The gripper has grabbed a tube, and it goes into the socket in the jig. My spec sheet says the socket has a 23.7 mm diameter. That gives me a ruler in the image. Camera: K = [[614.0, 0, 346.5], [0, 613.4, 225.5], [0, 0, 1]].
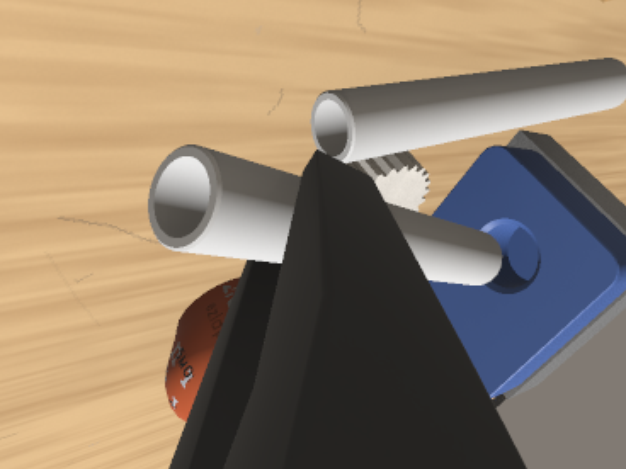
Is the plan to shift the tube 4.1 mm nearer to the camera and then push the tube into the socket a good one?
Not yet. Swing the tube's back end 8° toward the bottom of the picture and 9° further from the camera, pivoting on its leading end. Then make that move, and push it straight in.

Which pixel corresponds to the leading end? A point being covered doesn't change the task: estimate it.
(475, 258)

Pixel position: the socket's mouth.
(504, 256)

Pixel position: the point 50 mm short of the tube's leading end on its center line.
(406, 243)

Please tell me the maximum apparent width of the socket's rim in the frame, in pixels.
65 px

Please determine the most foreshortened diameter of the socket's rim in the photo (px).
58 px

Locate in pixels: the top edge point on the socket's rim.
(500, 224)

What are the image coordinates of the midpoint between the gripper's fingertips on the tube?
(306, 217)

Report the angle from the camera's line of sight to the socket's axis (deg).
29°

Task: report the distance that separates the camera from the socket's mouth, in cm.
23.2 cm

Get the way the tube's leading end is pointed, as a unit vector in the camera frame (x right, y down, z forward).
[0.57, 0.12, 0.81]

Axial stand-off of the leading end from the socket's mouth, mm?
13.4 mm

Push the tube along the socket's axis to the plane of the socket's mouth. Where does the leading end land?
(494, 255)

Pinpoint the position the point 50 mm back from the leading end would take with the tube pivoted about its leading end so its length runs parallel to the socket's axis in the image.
(386, 269)
